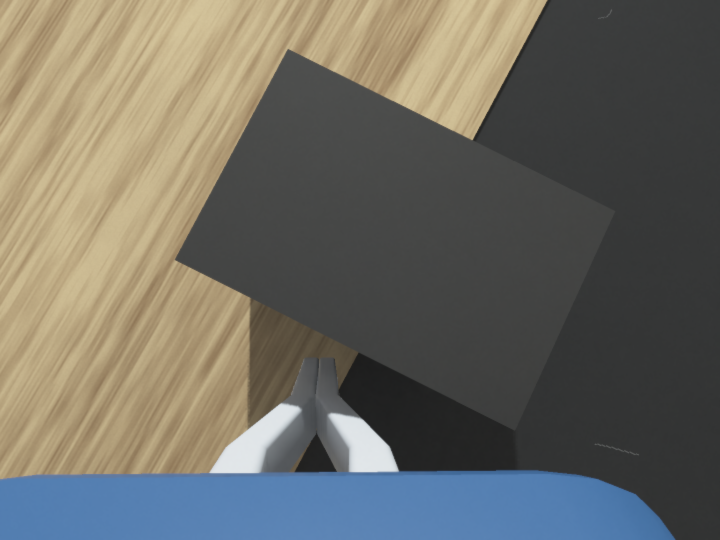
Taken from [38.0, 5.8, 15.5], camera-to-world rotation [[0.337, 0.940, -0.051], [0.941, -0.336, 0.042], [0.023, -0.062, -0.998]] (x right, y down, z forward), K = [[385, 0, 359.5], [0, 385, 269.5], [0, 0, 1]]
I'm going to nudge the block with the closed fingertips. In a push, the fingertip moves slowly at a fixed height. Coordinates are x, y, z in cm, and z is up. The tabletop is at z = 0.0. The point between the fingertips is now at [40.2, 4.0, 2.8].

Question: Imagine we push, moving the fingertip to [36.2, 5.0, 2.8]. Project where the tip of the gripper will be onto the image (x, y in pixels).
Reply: [310, 250]

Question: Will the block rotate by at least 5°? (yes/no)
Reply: yes

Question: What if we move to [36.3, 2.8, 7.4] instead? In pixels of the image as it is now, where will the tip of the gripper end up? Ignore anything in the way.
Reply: [189, 263]

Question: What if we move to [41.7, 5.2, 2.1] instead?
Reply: [370, 401]
